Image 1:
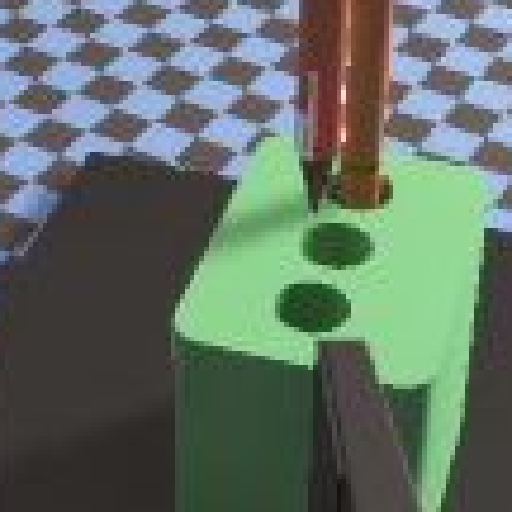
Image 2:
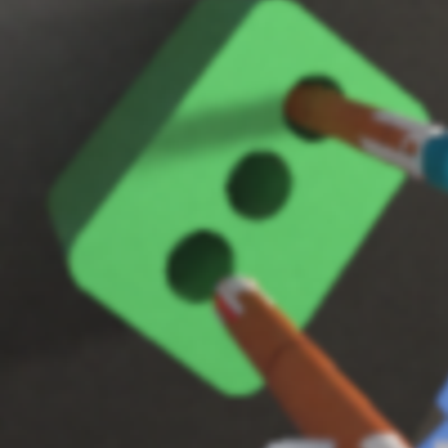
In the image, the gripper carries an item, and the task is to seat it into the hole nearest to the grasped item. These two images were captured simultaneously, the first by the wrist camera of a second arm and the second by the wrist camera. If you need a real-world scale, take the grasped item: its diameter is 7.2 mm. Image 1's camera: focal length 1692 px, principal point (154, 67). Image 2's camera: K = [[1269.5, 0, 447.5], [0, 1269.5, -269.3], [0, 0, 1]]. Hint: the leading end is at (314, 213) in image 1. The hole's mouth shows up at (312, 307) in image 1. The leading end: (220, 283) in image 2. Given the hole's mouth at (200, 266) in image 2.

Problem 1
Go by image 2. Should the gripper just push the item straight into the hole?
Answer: Yes. It's lined up and straight, so guide it straight in.

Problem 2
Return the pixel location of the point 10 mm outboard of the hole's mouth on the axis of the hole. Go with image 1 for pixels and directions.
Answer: (314, 257)

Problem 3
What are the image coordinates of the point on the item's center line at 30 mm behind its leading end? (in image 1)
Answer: (322, 47)

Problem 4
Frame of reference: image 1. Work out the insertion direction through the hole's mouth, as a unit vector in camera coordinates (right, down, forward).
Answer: [0.01, 0.84, 0.54]

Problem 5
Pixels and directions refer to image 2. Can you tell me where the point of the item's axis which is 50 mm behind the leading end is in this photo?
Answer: (298, 375)

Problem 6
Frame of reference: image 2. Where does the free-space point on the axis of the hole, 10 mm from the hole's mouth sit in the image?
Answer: (211, 279)

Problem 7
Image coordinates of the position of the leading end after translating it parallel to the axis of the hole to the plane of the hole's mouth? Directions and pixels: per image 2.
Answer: (200, 259)

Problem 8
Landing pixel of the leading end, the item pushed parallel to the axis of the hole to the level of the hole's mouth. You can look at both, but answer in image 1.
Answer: (309, 302)
